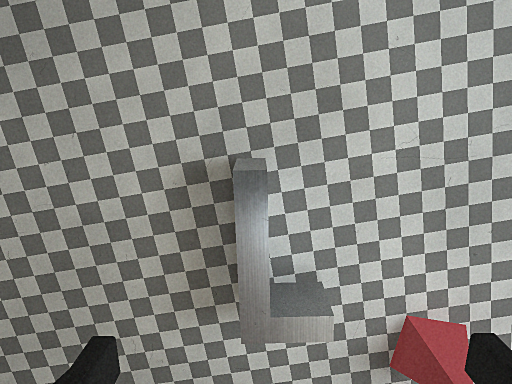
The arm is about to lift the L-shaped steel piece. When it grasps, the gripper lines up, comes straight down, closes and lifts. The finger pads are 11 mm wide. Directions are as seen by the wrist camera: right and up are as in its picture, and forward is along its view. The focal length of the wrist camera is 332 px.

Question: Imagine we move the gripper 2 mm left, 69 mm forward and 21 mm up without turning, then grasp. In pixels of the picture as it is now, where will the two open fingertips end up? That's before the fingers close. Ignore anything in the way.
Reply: [169, 246] and [376, 244]

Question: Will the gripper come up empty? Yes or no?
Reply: No

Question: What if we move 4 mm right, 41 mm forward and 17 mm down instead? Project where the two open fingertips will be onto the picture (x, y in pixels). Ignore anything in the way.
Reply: [167, 348] and [415, 346]
